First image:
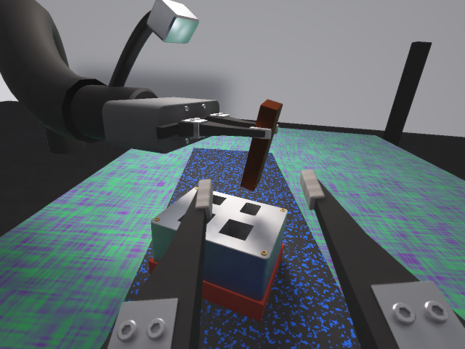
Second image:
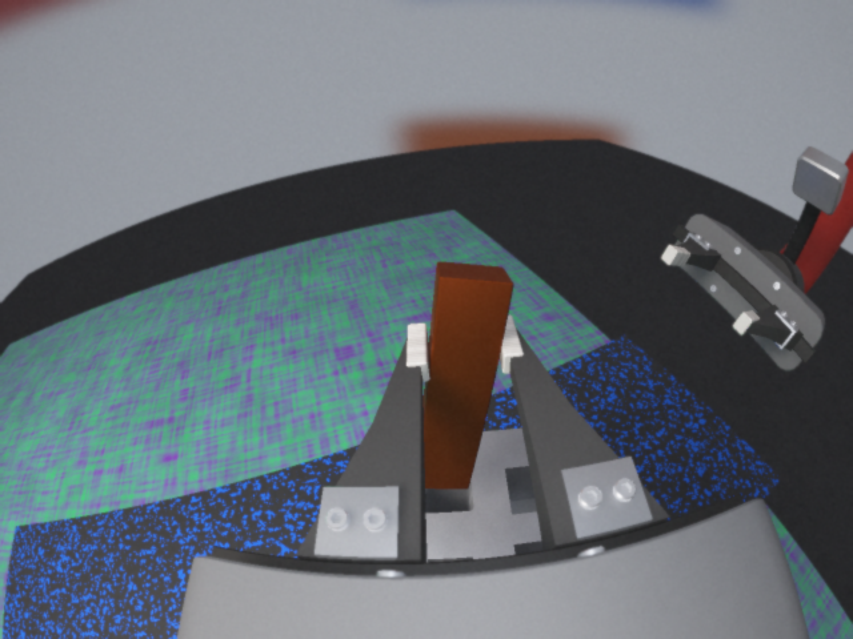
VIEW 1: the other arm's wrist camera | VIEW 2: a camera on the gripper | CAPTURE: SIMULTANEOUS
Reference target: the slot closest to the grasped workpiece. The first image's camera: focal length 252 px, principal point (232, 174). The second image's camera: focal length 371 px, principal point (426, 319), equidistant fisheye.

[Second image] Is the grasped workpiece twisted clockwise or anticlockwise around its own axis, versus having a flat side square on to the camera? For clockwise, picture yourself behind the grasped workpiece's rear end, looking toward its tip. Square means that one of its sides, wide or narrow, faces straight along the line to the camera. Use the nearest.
anticlockwise

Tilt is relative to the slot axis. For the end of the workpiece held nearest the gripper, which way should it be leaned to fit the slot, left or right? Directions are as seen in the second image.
left

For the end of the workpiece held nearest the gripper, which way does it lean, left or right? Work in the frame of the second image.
right

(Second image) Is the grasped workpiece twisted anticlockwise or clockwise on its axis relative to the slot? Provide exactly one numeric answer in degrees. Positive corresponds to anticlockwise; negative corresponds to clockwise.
0

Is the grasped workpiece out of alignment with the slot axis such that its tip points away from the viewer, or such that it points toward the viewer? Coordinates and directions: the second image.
toward

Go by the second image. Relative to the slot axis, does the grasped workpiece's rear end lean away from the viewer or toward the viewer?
away

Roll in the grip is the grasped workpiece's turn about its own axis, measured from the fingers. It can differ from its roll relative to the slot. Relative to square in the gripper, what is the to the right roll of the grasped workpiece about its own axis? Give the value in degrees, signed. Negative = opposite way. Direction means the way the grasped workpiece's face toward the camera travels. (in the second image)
1

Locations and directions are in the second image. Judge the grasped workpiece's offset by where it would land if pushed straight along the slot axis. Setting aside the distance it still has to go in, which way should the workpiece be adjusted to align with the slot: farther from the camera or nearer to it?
Farther

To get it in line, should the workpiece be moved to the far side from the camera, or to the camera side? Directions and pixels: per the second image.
To the far side from the camera, 4.0 mm.

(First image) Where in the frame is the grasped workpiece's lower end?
(250, 183)

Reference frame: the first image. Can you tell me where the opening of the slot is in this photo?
(250, 208)

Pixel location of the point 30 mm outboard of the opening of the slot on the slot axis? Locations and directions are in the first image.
(253, 183)

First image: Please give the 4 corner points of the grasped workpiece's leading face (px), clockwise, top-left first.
(246, 176), (259, 181), (253, 191), (239, 186)

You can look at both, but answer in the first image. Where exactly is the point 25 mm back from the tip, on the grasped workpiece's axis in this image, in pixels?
(255, 164)

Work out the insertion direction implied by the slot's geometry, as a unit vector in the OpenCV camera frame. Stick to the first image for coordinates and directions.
[-0.07, 0.92, 0.39]

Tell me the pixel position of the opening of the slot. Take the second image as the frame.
(447, 495)

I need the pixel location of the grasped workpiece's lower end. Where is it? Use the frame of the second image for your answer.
(442, 475)

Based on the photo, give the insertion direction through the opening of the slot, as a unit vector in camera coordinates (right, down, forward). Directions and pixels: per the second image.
[0.07, 0.80, 0.59]

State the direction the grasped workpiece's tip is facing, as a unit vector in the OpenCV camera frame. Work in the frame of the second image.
[-0.08, 0.90, 0.44]

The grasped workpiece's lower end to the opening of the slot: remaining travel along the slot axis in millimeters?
27.8 mm

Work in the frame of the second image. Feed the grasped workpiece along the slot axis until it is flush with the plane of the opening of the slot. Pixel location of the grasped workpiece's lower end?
(444, 503)

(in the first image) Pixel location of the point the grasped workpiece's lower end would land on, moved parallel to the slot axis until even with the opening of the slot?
(247, 207)

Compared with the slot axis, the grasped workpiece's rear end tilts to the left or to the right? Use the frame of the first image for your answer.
right

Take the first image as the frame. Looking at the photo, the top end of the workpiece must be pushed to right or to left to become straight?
left
